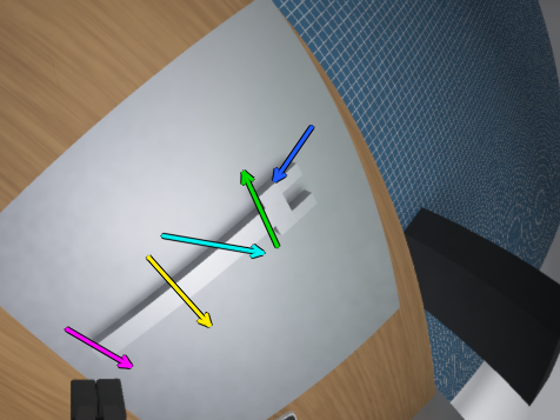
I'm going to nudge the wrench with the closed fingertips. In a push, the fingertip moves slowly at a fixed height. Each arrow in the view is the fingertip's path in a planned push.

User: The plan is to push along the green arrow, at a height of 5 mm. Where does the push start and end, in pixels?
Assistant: From [277, 246] to [243, 172]

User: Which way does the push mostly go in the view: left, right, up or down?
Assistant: up

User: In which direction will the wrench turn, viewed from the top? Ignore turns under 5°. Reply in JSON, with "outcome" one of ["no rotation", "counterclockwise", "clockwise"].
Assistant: {"outcome": "counterclockwise"}
